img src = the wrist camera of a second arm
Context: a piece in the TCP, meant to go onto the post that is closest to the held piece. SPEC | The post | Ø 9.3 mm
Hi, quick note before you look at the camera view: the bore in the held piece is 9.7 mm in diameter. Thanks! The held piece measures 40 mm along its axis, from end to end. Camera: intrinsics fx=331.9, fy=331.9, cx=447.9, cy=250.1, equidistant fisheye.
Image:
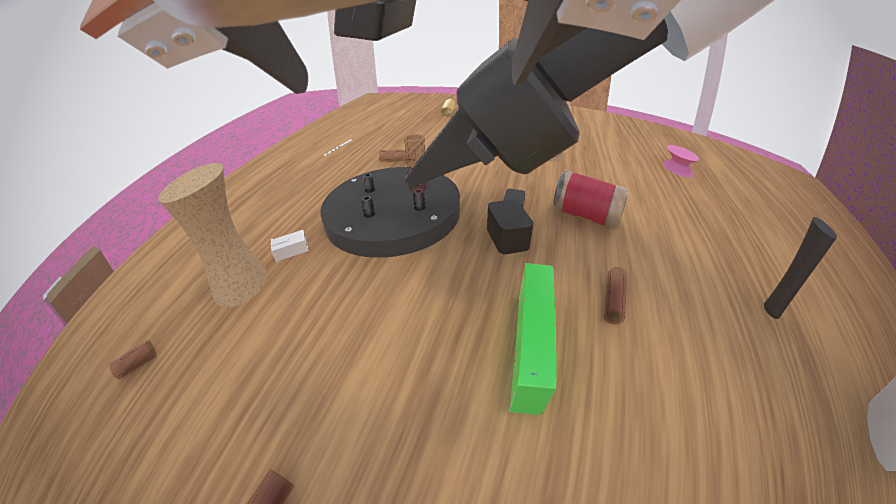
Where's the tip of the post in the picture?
[418, 191]

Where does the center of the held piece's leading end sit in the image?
[418, 188]

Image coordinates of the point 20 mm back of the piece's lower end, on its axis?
[416, 164]

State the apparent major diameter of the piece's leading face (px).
18

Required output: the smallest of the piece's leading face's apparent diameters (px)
9

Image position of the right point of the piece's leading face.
[427, 188]

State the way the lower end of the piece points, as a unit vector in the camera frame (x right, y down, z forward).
[0.02, 0.77, 0.64]

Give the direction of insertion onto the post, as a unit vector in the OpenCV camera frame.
[0.03, 0.77, 0.64]

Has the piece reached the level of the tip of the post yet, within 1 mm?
No

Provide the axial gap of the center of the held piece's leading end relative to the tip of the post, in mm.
7.7

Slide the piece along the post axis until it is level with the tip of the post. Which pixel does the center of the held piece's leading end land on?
[419, 197]

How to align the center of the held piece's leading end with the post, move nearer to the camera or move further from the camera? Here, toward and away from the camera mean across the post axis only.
Further

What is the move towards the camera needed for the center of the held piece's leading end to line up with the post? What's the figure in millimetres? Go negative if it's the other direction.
-10.3
